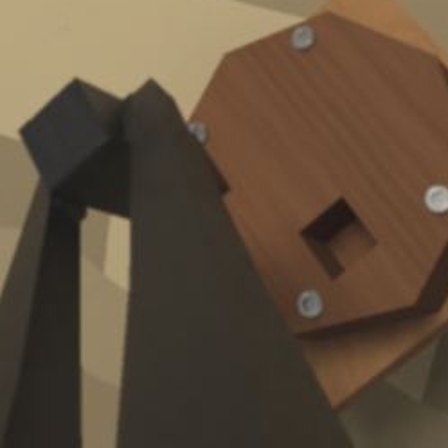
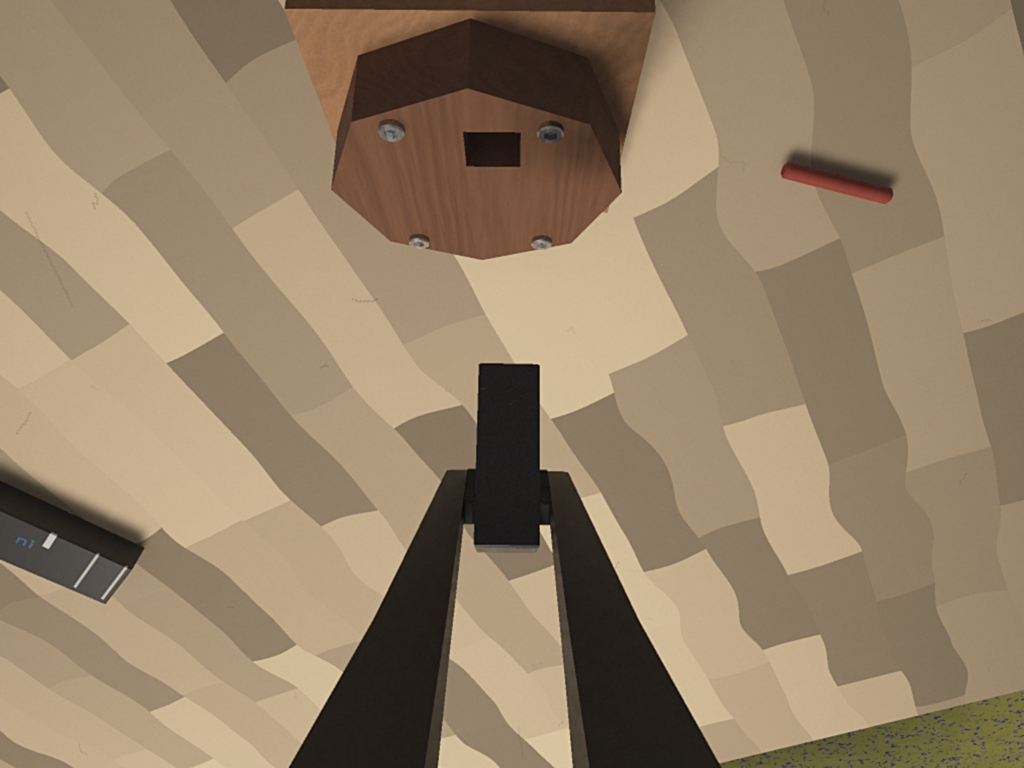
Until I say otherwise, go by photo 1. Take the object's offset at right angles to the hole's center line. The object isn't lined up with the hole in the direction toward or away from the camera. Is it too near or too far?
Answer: Too far
